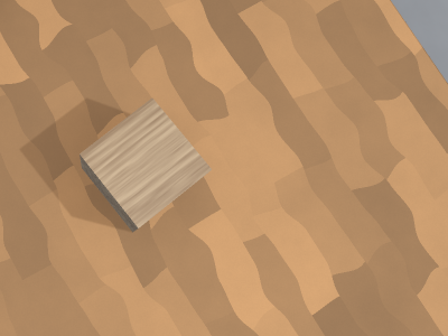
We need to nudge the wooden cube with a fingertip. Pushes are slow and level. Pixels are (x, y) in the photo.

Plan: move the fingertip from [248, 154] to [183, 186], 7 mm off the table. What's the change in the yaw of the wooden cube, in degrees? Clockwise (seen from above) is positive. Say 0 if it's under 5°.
28
